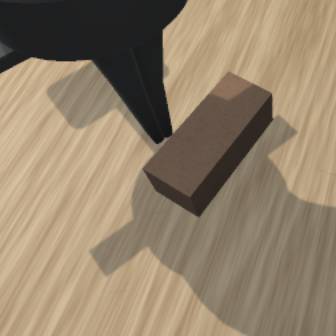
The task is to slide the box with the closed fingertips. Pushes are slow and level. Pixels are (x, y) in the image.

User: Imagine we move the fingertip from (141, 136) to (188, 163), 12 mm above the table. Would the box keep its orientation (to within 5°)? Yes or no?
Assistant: No

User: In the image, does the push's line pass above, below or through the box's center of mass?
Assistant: Below it

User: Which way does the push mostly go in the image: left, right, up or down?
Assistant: right
